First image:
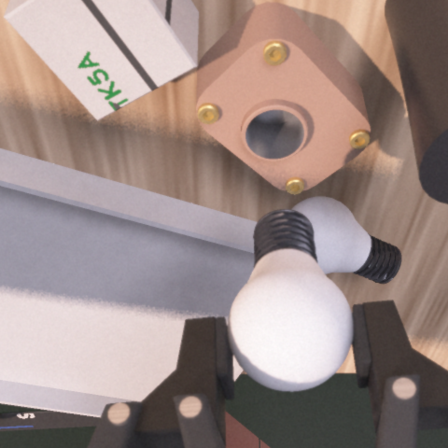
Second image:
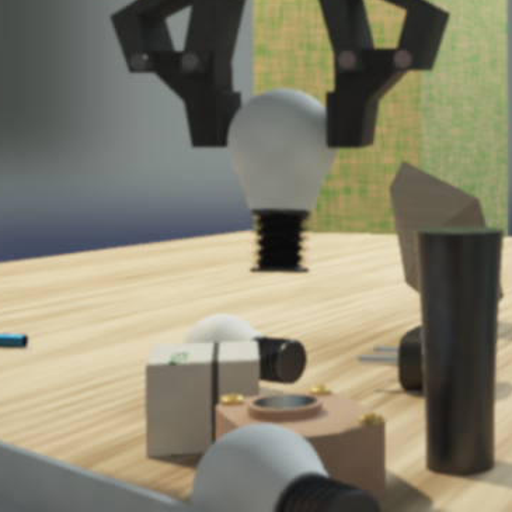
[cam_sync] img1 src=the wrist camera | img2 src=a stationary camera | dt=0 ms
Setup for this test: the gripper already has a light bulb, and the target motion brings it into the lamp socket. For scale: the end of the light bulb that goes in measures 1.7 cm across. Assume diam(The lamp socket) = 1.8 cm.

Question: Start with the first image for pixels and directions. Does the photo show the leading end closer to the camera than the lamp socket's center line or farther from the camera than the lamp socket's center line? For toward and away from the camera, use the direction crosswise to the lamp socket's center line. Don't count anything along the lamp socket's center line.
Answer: Farther
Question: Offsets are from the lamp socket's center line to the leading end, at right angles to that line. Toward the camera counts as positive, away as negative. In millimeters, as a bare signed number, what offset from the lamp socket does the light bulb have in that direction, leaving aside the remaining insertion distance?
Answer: -4
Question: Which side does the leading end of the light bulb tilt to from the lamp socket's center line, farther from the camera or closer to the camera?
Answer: Farther
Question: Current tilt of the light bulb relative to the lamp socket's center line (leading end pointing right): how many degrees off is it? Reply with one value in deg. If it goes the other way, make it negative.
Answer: 1
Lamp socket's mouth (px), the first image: [274, 135]
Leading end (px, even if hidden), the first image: [283, 231]
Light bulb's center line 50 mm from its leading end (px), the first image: [293, 376]
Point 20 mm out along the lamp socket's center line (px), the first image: [278, 180]
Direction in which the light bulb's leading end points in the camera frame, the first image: [-0.02, -0.76, 0.65]
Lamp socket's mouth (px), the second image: [285, 401]
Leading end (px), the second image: [279, 272]
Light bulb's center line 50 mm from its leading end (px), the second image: [284, 91]
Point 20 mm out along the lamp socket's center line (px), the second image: [284, 329]
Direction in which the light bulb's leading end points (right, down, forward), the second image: [-0.01, 0.99, -0.10]
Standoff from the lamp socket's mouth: 36 mm
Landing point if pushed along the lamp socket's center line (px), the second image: [280, 404]
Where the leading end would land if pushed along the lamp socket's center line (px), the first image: [275, 146]
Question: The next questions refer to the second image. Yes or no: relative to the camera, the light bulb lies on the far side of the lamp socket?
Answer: No
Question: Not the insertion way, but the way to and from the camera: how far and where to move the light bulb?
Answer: 4 mm farther from the camera
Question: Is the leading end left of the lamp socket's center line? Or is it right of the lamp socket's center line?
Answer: Left
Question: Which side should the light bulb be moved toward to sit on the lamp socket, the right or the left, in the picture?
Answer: right
